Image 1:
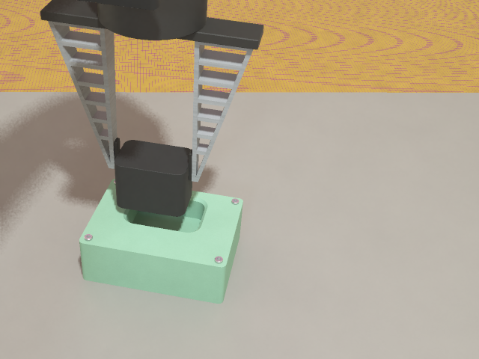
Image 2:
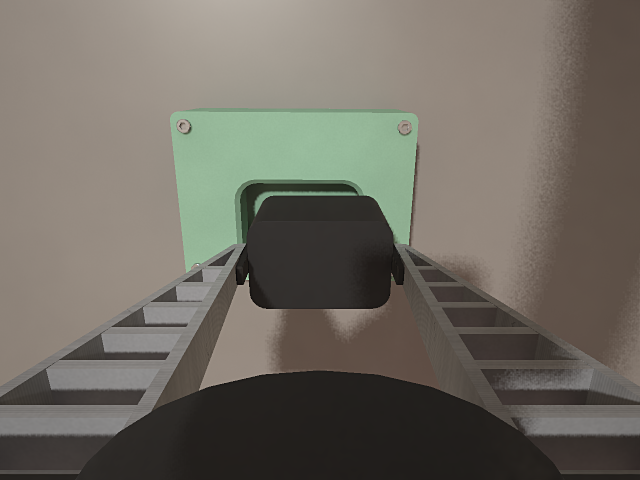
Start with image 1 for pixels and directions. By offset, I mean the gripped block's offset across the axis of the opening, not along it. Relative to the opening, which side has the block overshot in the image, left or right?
Left

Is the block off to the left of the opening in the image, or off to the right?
It's off to the left.

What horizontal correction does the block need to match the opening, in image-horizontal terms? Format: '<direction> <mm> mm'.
right 7.9 mm

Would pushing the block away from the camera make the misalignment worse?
Yes

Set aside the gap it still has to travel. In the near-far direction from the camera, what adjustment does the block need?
Move it nearer the camera.
